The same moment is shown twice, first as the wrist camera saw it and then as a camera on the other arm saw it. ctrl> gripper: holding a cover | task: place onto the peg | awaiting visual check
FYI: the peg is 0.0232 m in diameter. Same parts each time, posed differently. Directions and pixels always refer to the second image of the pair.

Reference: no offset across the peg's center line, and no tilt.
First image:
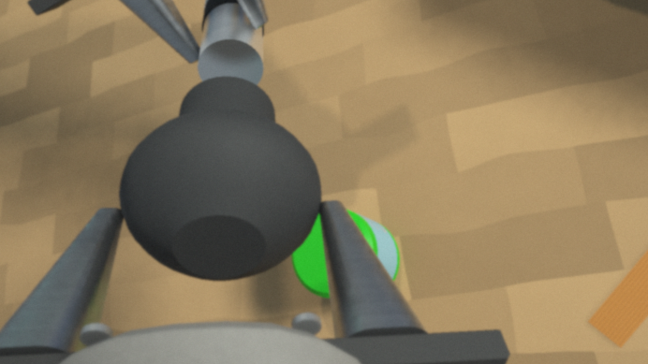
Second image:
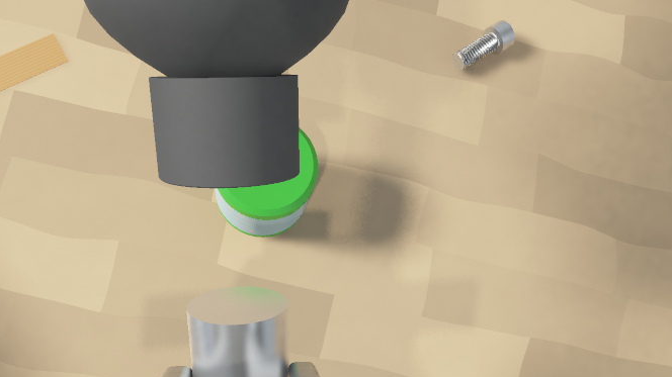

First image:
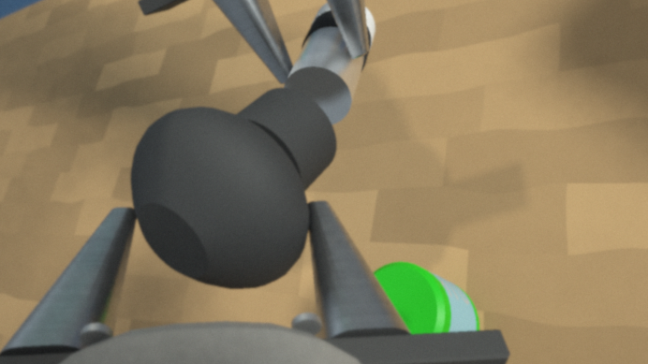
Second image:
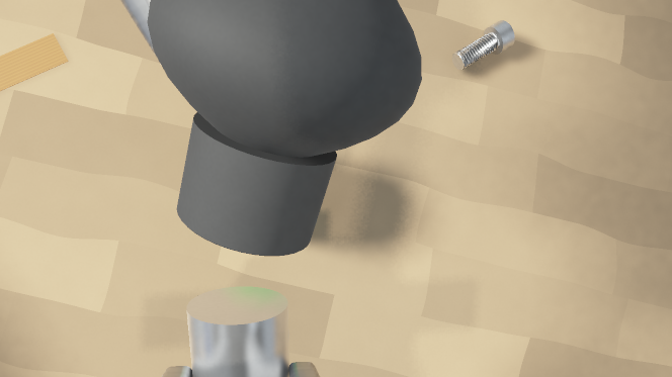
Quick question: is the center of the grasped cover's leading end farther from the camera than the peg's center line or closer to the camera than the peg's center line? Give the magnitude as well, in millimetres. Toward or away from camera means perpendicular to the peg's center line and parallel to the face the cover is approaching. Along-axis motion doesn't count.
Closer, 1.1 mm
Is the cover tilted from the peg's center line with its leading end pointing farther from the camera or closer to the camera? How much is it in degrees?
Farther, 11 deg
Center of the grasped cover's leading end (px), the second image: (245, 222)
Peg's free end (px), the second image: (237, 304)
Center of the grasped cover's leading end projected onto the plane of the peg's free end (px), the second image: (249, 305)
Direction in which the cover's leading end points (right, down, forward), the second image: [-0.27, 0.83, 0.49]
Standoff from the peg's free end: 19.6 mm

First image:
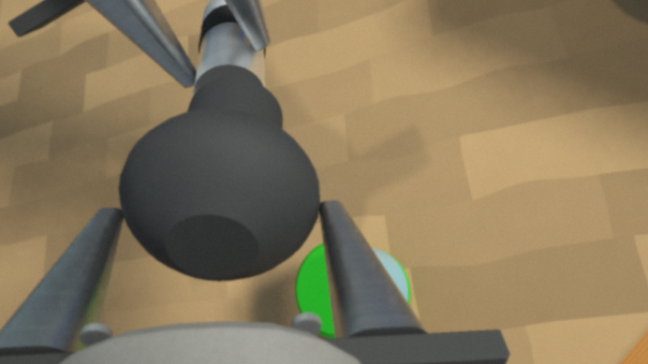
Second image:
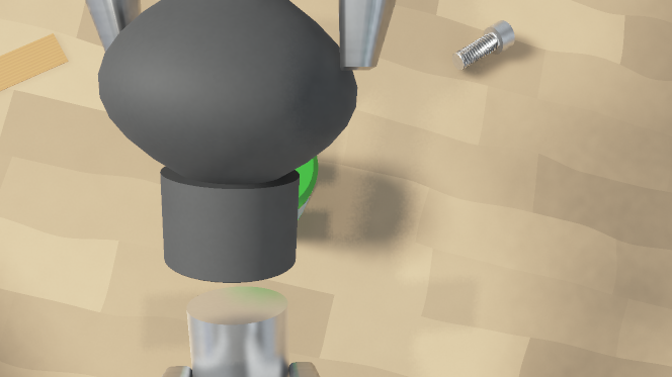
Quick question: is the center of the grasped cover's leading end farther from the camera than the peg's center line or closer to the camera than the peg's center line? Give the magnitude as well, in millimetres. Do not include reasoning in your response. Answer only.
Farther, 2.5 mm
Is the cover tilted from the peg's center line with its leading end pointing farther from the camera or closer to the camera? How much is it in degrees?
Farther, 3 deg
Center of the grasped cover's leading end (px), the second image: (230, 258)
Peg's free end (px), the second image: (237, 304)
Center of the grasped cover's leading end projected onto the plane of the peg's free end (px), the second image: (233, 300)
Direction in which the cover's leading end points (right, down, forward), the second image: [-0.05, 0.91, 0.40]
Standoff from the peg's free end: 10.4 mm

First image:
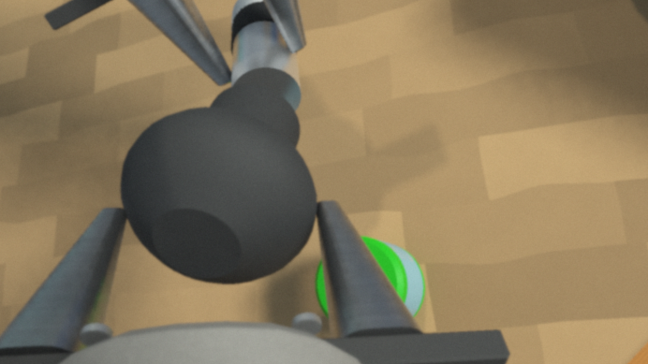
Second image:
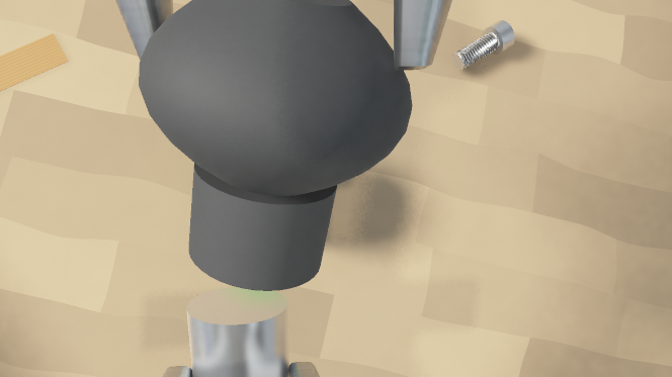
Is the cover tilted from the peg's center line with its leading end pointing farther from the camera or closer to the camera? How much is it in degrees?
Farther, 13 deg
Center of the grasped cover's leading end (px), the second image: (255, 254)
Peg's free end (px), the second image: (237, 304)
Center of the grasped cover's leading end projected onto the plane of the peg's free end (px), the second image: (257, 303)
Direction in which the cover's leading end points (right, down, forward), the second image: [-0.16, 0.82, 0.54]
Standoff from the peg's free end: 11.8 mm

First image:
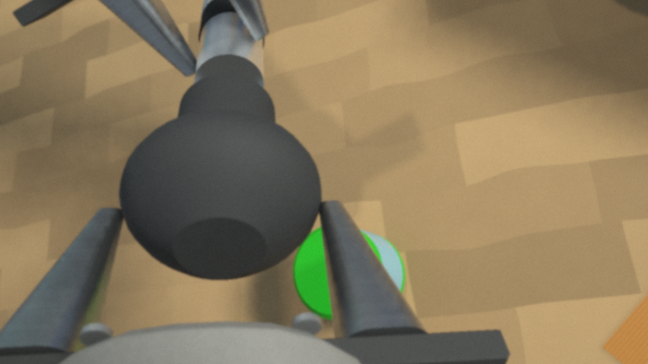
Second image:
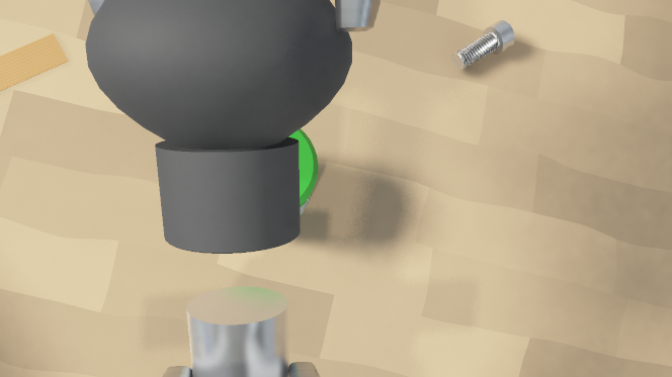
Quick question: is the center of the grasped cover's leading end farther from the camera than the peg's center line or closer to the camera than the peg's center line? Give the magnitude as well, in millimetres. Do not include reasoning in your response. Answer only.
Closer, 0.1 mm
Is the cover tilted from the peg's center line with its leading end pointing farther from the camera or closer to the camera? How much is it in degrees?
0 deg
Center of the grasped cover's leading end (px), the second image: (233, 234)
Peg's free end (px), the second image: (237, 304)
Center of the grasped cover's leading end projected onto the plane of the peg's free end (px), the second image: (237, 304)
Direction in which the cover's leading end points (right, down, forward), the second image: [0.01, 0.93, 0.36]
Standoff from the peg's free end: 16.8 mm

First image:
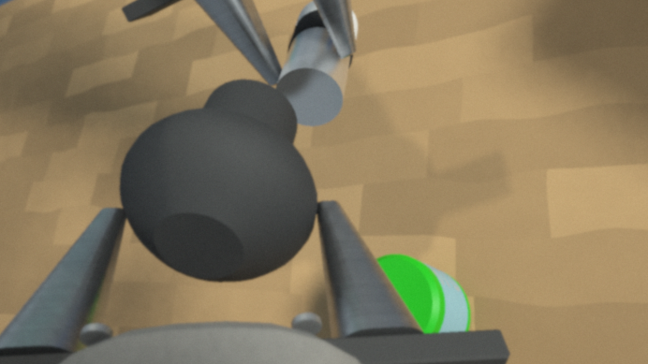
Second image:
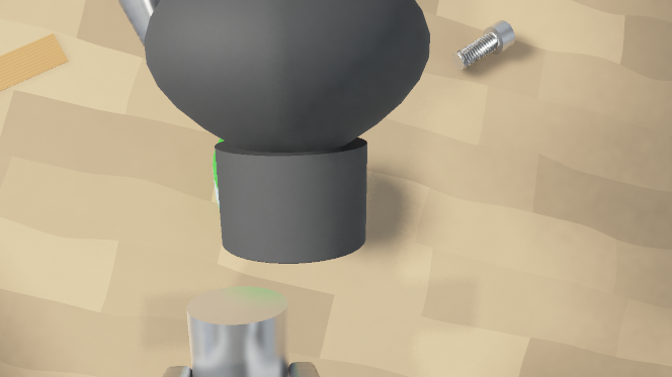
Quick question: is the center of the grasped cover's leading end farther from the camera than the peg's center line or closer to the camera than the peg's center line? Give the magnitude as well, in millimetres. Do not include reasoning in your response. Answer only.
Closer, 9.2 mm
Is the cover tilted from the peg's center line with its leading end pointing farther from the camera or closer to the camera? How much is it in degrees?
Farther, 1 deg
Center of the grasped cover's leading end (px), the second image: (294, 240)
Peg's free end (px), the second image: (237, 304)
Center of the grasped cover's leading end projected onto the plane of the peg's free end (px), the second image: (295, 317)
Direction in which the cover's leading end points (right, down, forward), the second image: [0.02, 0.93, 0.38]
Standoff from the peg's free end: 17.5 mm
